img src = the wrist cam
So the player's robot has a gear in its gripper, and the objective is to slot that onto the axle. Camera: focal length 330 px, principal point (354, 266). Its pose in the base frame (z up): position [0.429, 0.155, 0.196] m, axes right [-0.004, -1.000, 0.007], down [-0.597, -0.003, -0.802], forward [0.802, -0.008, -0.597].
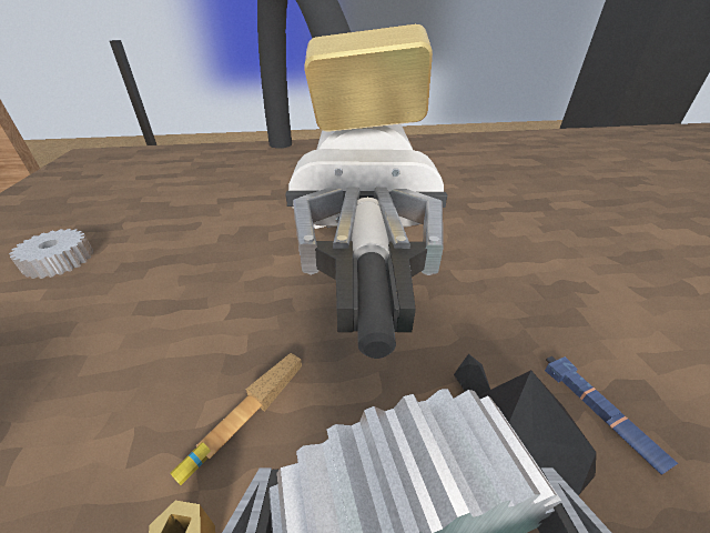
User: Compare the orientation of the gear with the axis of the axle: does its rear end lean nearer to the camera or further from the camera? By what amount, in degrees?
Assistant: further, 2 degrees
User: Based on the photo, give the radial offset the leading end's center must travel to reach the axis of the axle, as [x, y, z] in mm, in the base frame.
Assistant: [0.0, 1.2, -2.3]
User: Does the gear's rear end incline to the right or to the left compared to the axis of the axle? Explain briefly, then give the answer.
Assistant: Leading end at (391, 464)
10 mm back along its center line: (408, 511)
If it were straight, that would be at (395, 513)
The difference has a component of 12.5 px to the right
At about 4.54 px/mm, that's 12.5 / 4.54 = 2.8 mm
Its rear end leans asin(2.8 / 10) = 16° that way, so its leading end points to the left
So: right
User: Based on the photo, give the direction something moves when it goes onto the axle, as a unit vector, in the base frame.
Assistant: [1.00, 0.00, 0.00]
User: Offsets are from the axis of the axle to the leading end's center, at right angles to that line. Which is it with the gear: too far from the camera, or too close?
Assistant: Too close to the camera, 2.1 mm.
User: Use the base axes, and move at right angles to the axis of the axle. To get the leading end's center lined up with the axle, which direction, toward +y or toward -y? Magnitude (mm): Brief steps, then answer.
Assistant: Move to the right ≈ -1.5 mm, along [0.00, -0.99, 0.10]
Move further from the camera ≈ 2.1 mm, along [0.00, -0.10, -0.99]
y: -1.5 × -0.99 + 2.1 × -0.1 = 1.3 mm
So: +y, 1.3 mm
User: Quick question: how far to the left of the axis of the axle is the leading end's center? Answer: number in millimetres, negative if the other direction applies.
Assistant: -1.5
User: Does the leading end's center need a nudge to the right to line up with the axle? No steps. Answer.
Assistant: no
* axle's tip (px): (377, 350)
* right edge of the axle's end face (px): (390, 349)
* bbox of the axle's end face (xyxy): [364, 341, 390, 358]
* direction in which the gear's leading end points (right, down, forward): [-0.28, -0.58, 0.77]
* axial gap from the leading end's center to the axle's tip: 36.8 mm
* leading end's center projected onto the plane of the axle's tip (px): (381, 345)
